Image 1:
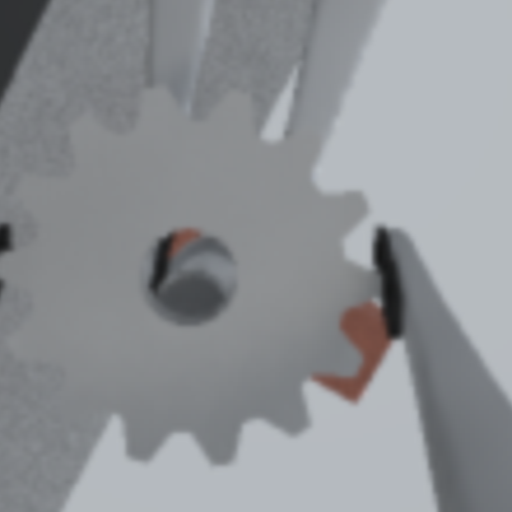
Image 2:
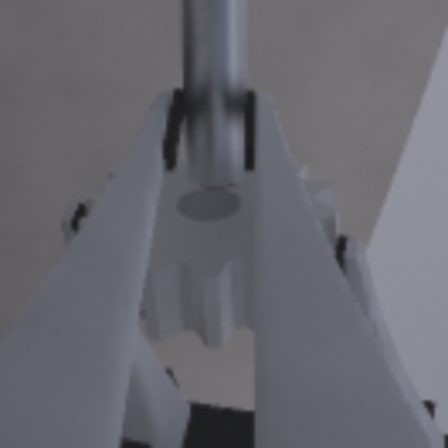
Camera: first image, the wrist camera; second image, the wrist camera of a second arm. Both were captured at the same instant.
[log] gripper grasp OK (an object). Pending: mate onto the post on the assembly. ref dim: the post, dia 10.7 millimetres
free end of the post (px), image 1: x=192, y=310
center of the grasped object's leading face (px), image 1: x=190, y=271
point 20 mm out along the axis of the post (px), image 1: x=183, y=325
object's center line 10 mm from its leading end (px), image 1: x=189, y=275
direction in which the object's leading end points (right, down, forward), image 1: [-0.06, 0.14, 0.99]
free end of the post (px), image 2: x=216, y=175
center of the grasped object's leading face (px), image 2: x=208, y=203
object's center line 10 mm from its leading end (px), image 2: x=211, y=251
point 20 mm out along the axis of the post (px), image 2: x=219, y=267
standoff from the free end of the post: 3 mm
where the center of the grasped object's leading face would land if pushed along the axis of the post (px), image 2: x=208, y=189
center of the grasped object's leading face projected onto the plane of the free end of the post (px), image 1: x=191, y=270

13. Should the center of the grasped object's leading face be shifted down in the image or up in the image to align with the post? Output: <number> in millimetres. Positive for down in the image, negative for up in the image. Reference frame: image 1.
5

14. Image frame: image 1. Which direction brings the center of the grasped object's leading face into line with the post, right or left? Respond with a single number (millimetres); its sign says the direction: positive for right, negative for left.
0

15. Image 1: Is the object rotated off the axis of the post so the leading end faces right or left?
left

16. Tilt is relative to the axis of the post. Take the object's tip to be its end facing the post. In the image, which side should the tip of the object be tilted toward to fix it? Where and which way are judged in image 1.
Right
